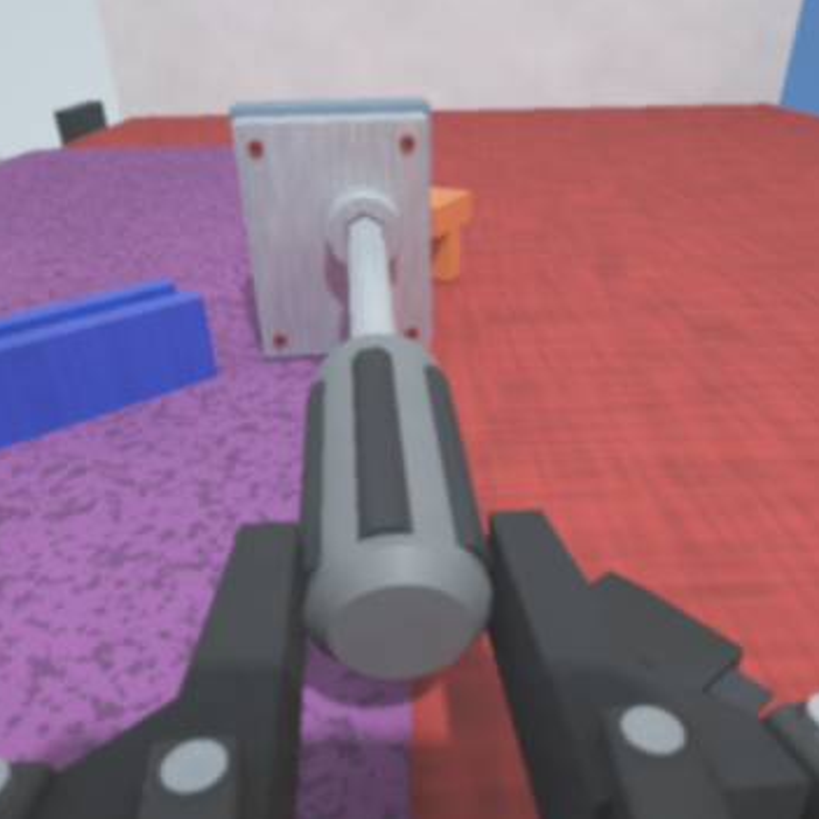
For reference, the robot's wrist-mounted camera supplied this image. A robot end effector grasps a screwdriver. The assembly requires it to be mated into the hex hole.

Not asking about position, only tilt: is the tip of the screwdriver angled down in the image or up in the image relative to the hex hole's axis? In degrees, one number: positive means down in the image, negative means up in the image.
-5.7
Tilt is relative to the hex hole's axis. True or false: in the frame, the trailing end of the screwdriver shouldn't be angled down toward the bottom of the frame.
True
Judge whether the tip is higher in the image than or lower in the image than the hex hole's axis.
higher
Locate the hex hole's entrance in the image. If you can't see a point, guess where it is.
(365, 234)
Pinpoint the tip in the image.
(365, 233)
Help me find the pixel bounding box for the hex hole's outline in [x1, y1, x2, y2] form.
[348, 216, 381, 252]
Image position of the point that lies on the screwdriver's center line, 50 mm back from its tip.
(373, 319)
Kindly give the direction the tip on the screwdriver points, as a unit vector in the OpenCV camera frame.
[-0.09, -0.62, 0.78]
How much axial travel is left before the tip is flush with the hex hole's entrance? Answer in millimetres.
Hard to tell when looking along the axis: probably 0 to 16 mm. A look from the side would settle it.
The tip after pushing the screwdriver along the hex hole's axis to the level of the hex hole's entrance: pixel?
(364, 230)
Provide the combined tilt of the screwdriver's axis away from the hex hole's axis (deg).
5.7 degrees
